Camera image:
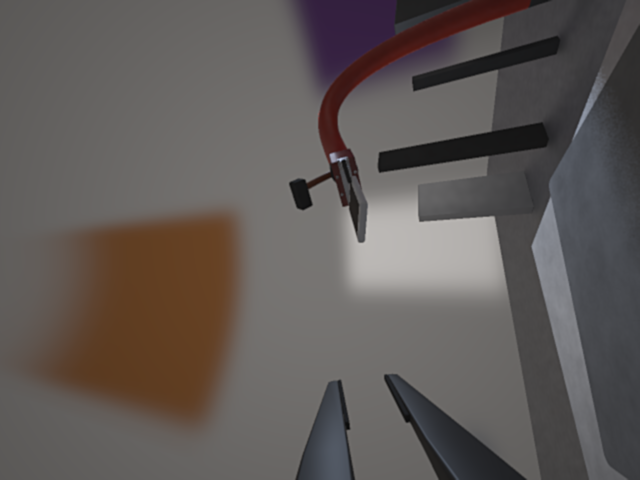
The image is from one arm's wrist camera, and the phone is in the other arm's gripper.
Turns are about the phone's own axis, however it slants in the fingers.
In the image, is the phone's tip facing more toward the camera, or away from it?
Toward
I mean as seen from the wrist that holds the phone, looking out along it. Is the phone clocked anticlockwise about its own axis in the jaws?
Yes
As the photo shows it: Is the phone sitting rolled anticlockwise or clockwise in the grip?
Clockwise
